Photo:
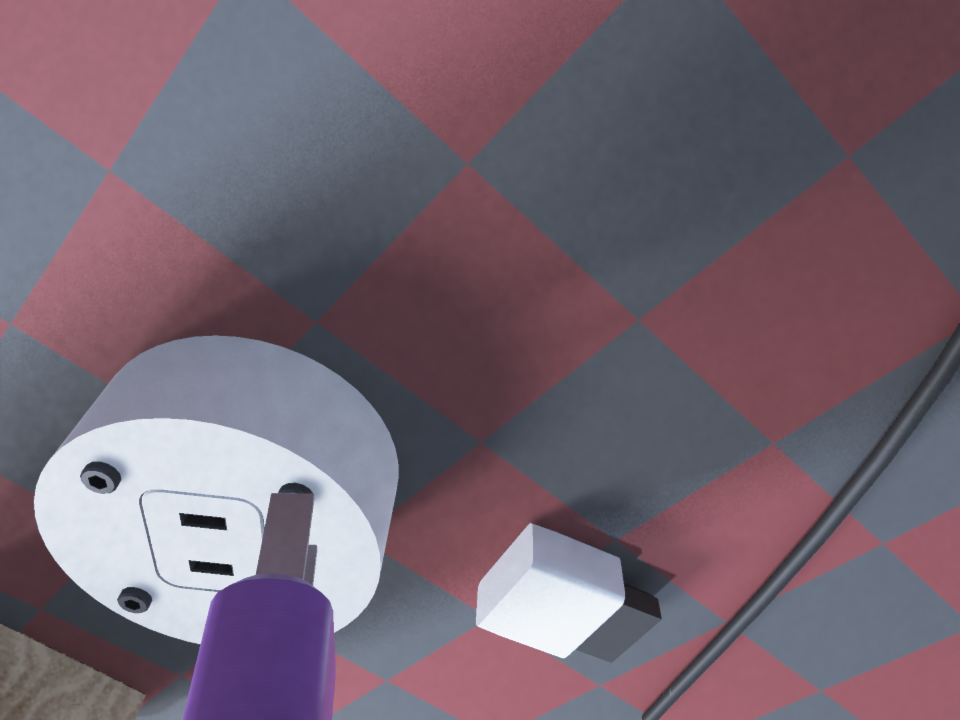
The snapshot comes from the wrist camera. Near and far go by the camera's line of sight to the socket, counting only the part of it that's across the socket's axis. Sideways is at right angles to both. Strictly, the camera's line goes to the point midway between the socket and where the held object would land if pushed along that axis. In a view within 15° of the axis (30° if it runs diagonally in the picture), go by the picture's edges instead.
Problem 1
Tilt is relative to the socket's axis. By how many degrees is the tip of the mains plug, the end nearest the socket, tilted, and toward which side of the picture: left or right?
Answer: 8.1° to the left

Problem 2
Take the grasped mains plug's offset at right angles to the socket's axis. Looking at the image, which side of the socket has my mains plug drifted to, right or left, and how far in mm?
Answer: Right, 12 mm

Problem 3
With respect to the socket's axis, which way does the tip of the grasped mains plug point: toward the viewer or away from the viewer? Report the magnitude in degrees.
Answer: toward, 1.3°

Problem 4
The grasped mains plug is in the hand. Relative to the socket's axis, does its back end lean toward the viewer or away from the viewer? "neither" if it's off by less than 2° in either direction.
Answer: neither

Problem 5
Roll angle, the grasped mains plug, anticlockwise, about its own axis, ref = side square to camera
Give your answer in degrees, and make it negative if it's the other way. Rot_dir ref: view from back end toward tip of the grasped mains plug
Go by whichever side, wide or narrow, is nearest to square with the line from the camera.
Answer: 8.4

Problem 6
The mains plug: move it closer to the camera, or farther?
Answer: Farther
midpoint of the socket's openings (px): (207, 545)
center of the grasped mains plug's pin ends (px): (295, 521)
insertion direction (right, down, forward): [0.05, -0.58, 0.82]
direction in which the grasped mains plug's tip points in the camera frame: [-0.07, -0.64, 0.77]
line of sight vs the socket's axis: 53.7°
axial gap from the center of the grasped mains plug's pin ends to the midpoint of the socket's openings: 9 mm
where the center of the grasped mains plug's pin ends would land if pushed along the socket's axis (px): (308, 481)
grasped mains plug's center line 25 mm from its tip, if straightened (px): (245, 668)
